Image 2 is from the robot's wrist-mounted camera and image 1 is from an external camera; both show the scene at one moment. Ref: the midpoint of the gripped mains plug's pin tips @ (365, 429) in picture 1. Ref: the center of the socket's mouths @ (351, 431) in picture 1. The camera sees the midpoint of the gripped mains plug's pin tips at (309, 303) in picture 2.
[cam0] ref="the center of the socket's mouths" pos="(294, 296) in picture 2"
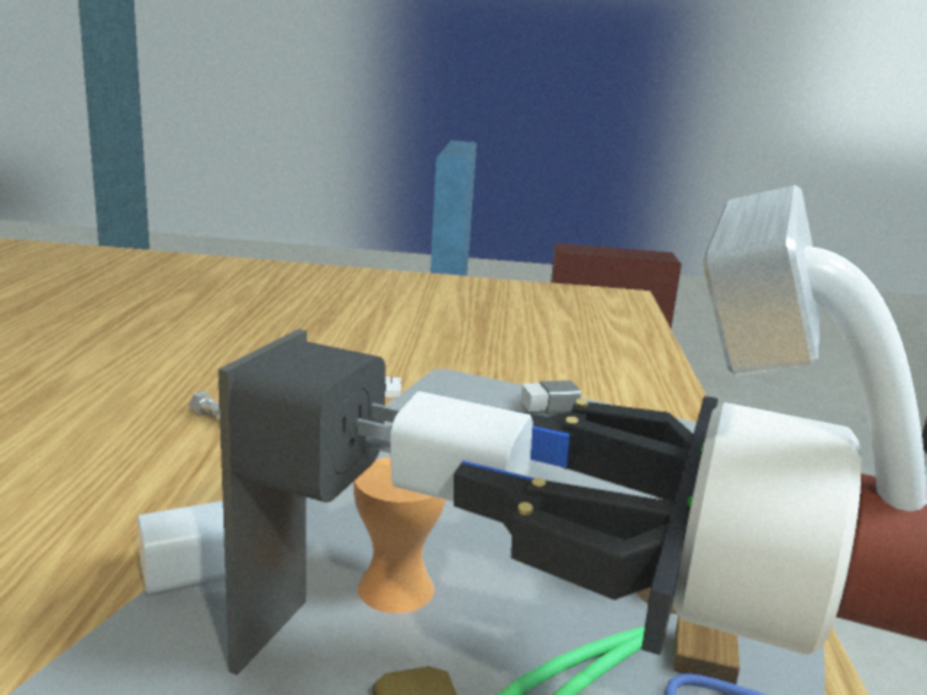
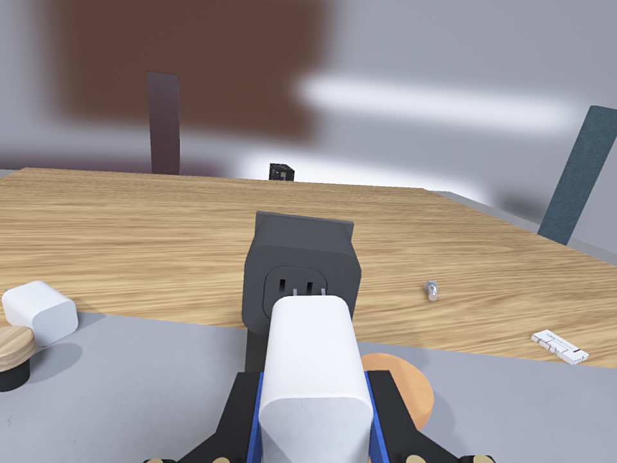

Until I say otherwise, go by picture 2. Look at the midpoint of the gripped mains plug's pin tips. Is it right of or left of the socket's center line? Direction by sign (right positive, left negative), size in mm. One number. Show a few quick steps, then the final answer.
Tip at (309, 303), socket at (294, 296)
Gap along the axis ≈ 2.3 mm
Pushed straight in, it lands at (308, 301)
Its miss has a component of 14.5 px right
Scale that way ≈ 2.12 px/mm
Offset = 14.5 / 2.12 = 6.8 mm
So: +6.8
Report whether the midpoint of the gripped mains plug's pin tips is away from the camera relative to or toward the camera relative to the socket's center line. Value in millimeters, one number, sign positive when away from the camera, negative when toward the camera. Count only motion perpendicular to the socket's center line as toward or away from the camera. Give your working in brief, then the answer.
Picture 2: tip at (309, 303), socket at (294, 296)
Picture 1: tip at (365, 429), socket at (351, 431)
Let g be the gap along the axis, d the offset away from picture 2's camera, and s the offset to the right in picture 2
s ≈ 6.8 mm
In picture 2 it looks 3.0 mm out along the axis: 0.55 g + 0.84 d - 0.03 s = 3.0
In picture 1 it looks 5.0 mm out along the axis: 0.91 g + 0.25 d + 0.34 s = 5.0
Solving: g = 2.3 mm, d = 2.3 mm
So: +2.3
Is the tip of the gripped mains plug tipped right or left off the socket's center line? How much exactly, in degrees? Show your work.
Tip at (309, 303)
50 mm back along its center line: (313, 394)
If it were straight, that would be at (312, 394)
The difference has a component of 0.9 px right
At about 3.14 px/mm, that's 0.9 / 3.14 = 0.3 mm
Its rear end leans asin(0.3 / 50) = 0° that way
So: 0°
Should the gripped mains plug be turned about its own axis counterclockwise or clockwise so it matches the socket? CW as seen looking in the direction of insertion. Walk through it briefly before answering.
Across its tip, its midline runs from (293, 304) to (324, 303)
Matched to the socket, that would run from (294, 302) to (324, 305)
So it's rolled about 8° counterclockwise
So: clockwise
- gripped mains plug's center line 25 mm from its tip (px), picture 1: (422, 442)
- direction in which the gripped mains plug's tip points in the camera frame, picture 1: [-0.93, -0.18, 0.32]
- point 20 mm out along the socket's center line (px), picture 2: (293, 323)
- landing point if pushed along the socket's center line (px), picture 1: (360, 427)
